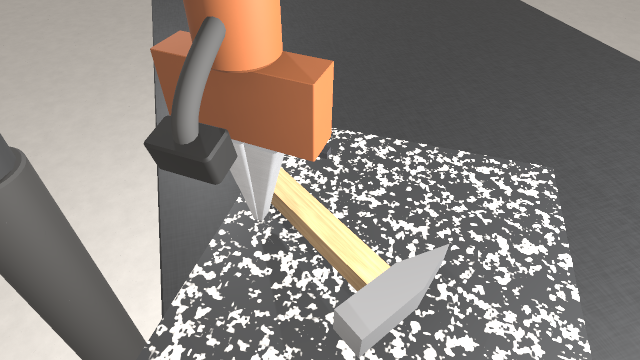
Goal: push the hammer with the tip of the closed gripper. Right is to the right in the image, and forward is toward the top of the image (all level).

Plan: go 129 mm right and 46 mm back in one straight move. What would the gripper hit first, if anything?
The hammer
